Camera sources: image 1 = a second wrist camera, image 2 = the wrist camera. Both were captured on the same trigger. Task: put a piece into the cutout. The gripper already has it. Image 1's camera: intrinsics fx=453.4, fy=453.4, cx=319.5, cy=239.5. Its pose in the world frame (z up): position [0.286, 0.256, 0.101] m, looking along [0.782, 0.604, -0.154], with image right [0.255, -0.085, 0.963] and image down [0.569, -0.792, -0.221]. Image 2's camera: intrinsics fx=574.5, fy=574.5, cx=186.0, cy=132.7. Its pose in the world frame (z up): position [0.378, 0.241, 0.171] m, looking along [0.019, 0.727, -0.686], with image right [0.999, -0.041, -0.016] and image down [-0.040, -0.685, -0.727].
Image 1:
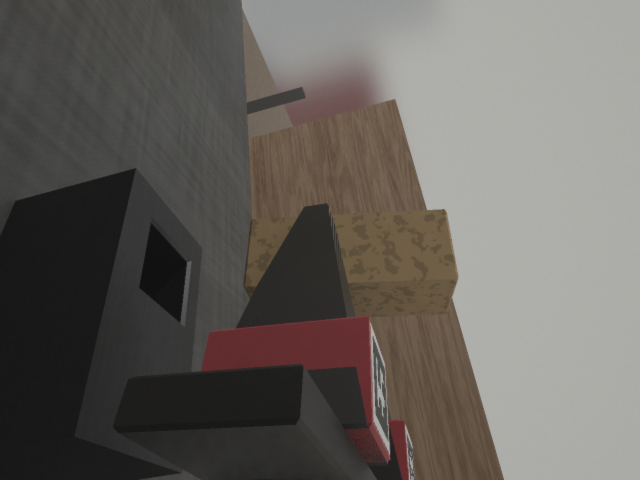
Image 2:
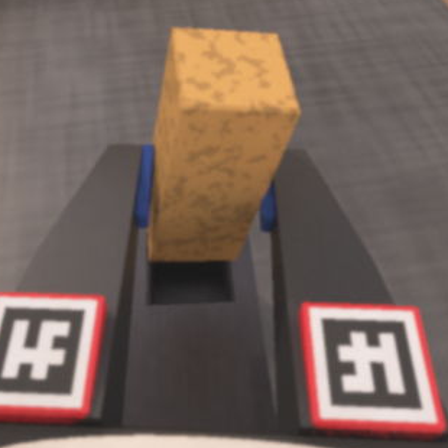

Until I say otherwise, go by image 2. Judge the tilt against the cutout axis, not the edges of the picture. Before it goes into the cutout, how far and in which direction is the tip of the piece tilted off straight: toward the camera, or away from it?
6° away from the camera
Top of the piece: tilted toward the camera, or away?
Toward
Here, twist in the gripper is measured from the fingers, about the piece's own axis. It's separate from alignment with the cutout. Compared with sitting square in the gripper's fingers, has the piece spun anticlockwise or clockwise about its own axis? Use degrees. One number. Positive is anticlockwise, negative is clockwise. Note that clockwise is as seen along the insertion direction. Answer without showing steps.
7
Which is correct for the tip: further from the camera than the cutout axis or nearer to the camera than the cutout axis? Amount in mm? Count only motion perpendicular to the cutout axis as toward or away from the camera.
6 mm nearer
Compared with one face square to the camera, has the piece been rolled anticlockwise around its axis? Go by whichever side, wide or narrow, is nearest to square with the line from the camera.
yes
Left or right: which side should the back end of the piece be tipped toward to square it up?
Left
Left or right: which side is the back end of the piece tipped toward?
Right
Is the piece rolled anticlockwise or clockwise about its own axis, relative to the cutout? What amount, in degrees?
3 deg anticlockwise
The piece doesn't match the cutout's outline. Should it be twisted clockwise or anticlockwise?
clockwise
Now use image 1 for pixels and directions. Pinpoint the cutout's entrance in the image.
[168, 272]
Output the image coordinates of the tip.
[255, 270]
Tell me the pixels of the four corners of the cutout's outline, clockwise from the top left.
[153, 221], [189, 261], [183, 322], [141, 286]
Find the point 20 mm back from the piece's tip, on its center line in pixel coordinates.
[330, 267]
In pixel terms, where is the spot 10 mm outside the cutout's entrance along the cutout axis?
[201, 265]
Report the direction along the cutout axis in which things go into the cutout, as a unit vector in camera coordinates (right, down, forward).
[-0.96, 0.22, 0.15]
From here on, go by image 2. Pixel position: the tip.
[189, 223]
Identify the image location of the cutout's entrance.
[188, 265]
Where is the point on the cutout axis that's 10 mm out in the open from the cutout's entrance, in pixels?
[188, 243]
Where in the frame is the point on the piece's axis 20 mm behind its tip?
[203, 172]
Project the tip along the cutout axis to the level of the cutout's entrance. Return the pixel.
[190, 284]
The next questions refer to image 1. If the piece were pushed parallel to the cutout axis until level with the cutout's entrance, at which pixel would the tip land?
[166, 290]
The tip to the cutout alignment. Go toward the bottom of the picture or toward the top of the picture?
up
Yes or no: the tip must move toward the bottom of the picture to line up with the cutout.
no
